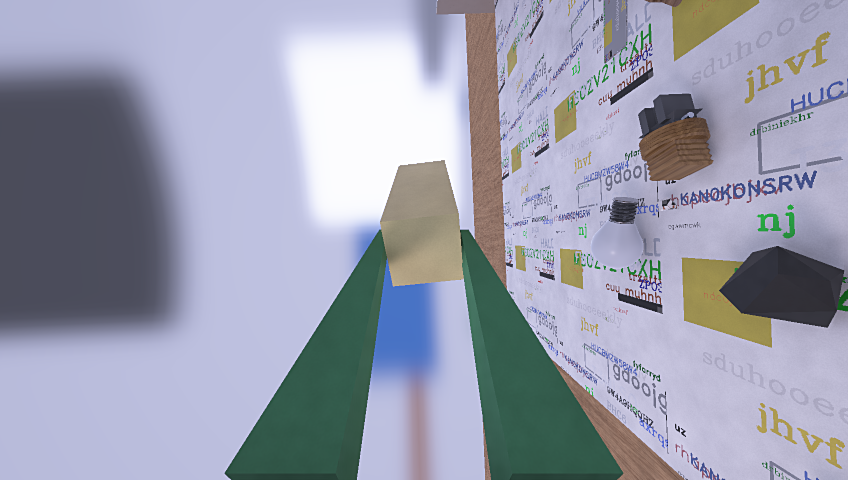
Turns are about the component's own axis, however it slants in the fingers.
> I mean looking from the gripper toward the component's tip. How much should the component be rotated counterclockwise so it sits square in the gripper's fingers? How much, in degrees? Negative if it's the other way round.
-7
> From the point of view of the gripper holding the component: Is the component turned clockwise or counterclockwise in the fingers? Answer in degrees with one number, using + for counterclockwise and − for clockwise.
+7
